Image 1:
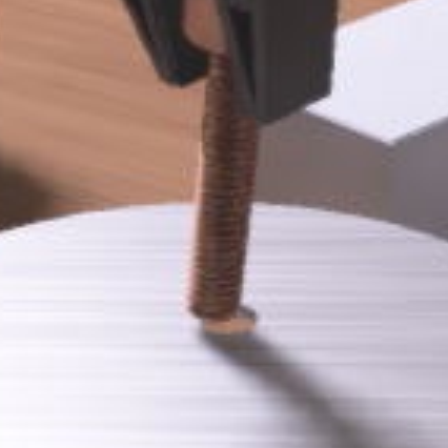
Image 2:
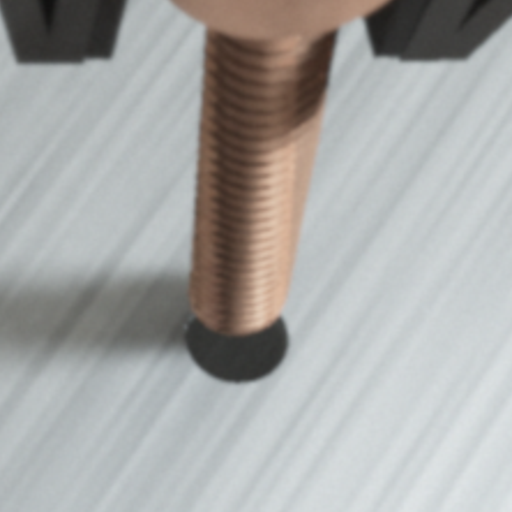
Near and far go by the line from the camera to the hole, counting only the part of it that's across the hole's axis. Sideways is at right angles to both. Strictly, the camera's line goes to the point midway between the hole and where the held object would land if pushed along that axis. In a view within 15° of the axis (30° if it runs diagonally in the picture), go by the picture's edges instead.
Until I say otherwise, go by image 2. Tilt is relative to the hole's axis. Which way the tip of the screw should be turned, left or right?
It should be turned to the left.
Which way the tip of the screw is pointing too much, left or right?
It points too much to the right.
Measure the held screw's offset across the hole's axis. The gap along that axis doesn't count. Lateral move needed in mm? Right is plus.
1.3 mm
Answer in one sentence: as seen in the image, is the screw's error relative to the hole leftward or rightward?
Its error is leftward.
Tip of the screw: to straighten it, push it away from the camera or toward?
Toward
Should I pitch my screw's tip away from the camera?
No.
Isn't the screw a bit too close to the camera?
No
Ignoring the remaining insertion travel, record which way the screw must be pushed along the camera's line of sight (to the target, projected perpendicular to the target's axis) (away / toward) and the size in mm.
Toward, 2.3 mm
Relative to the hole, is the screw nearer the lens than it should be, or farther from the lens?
Farther
